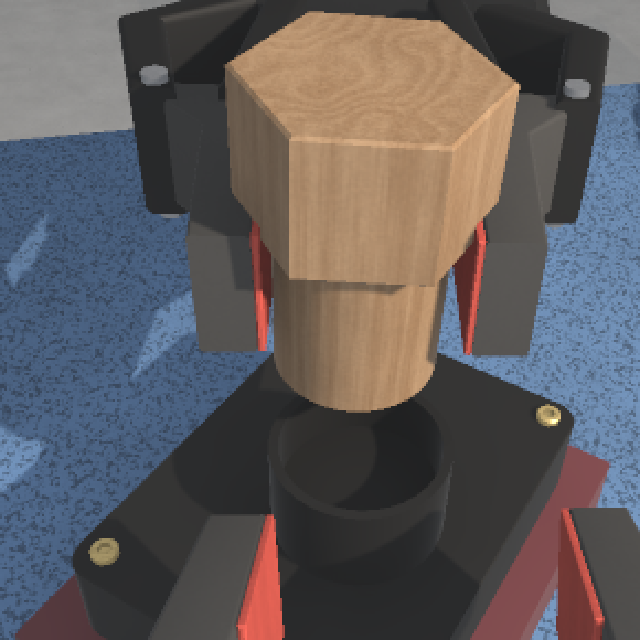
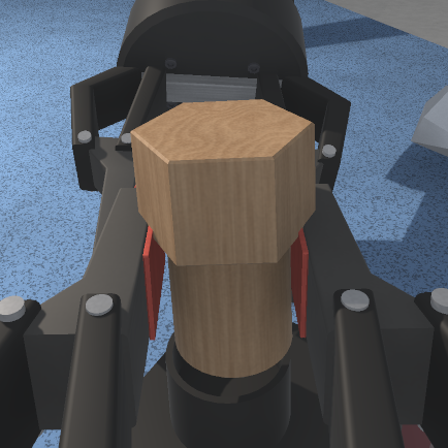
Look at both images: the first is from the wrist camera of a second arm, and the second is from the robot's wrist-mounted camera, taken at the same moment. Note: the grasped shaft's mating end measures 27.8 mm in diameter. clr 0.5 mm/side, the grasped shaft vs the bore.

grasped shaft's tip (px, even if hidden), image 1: [354, 358]
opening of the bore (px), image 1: [361, 443]
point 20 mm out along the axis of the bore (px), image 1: [365, 360]
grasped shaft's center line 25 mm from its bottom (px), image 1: [362, 245]
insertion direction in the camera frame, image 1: [-0.06, 0.74, 0.67]
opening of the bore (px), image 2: [227, 350]
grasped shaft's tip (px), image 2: [233, 338]
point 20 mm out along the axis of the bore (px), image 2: [225, 285]
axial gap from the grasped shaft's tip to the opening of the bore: 12 mm
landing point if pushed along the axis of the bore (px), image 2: [235, 378]
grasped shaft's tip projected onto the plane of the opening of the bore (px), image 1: [352, 406]
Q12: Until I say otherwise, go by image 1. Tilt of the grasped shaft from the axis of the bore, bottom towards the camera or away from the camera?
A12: away
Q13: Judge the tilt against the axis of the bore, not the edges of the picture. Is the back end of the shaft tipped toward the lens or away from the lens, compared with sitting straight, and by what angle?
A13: Toward the lens, 2°
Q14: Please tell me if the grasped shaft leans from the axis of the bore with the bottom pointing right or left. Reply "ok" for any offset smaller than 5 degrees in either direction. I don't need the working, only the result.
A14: ok
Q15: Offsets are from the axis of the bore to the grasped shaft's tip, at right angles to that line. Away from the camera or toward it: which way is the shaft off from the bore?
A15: away
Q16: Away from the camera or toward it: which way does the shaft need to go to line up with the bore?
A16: toward
